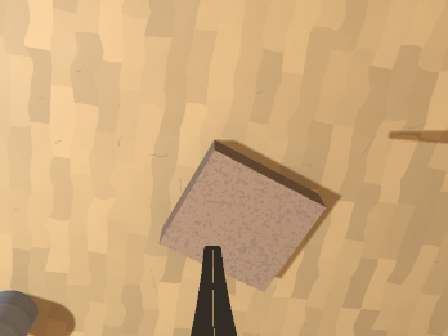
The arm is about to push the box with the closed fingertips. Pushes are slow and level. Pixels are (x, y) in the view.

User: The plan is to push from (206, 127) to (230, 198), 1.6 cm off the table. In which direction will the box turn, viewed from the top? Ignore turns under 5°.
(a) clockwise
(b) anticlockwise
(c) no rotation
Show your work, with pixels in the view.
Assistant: In the view, it goes mostly down.
The center of mass is at (239, 218).
The push's line passes through the center of mass.
Pushing down, through the center of mass, slides it with almost no turn.
Answer: c
